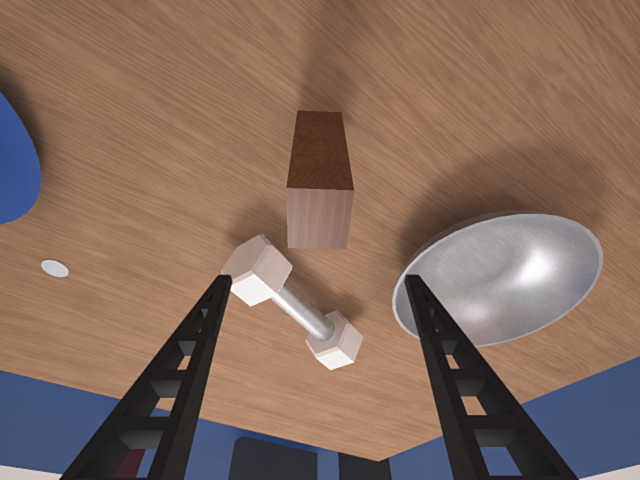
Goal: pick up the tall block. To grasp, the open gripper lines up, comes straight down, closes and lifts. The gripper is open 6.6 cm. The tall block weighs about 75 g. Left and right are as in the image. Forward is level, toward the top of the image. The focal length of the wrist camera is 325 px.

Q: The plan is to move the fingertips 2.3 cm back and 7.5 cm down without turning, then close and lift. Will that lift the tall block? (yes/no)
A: yes
